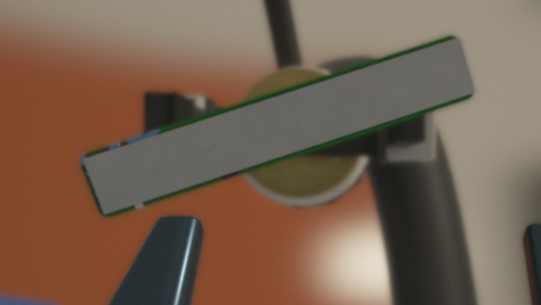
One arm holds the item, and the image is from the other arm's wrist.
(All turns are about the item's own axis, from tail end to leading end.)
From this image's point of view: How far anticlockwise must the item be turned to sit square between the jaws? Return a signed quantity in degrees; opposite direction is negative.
-19.0
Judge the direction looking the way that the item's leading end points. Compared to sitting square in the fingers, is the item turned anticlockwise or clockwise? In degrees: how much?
19.0 degrees clockwise
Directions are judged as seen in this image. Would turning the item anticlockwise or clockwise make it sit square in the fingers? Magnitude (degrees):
19.0 degrees clockwise
